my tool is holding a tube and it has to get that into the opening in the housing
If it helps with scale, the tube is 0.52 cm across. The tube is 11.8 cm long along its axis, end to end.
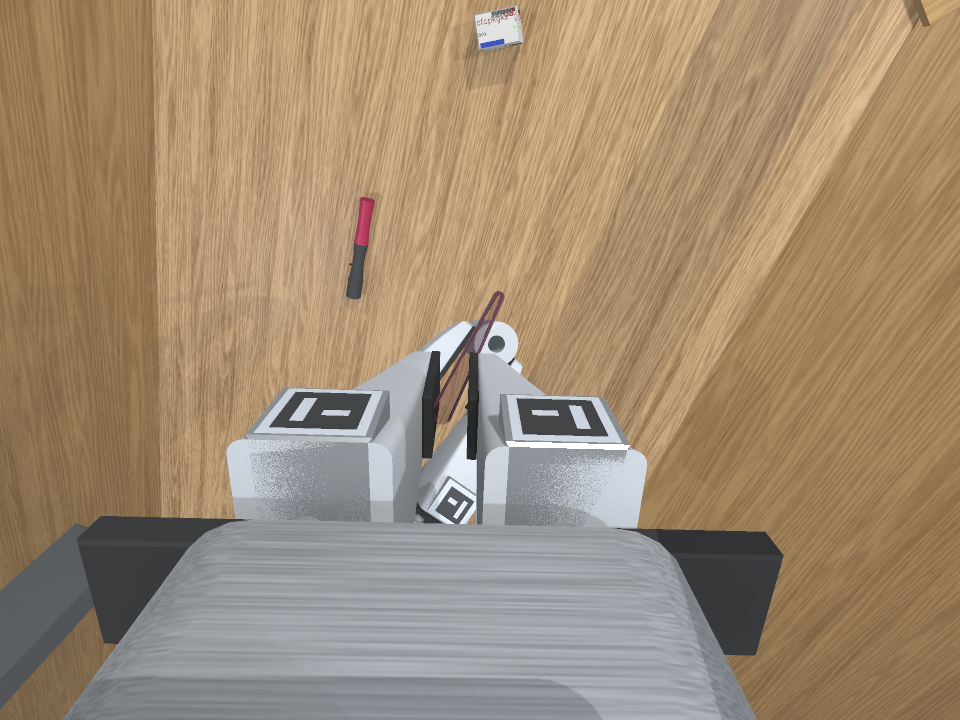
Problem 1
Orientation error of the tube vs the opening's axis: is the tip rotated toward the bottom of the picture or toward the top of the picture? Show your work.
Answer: Tip at [498, 297]
50 mm back along its center line: [482, 330]
If it were straight, that would be at [531, 296]
The difference has a component of 34.1 px toward the bottom of the picture
At about 2.89 px/mm, that's 34.1 / 2.89 = 11.8 mm
Its rear end leans asin(11.8 / 50) = 14° that way, so its tip points toward the top of the picture
So: up

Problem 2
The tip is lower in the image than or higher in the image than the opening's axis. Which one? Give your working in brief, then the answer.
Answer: Tip at [498, 297], opening at [496, 344]
Gap along the axis ≈ 1.2 mm
Pushed straight in, it lands at [497, 297]
Its miss has a component of 47.1 px toward the top of the picture
Scale that way ≈ 2.28 px/mm
Offset = 47.1 / 2.28 = 20.7 mm
So: higher

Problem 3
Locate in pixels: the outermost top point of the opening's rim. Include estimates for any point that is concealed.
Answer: [496, 335]

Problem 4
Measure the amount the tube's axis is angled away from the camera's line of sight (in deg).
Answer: 15

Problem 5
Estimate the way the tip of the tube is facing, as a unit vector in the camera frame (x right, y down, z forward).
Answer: [0.15, -0.34, 0.93]

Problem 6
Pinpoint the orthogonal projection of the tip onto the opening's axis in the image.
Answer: [497, 344]
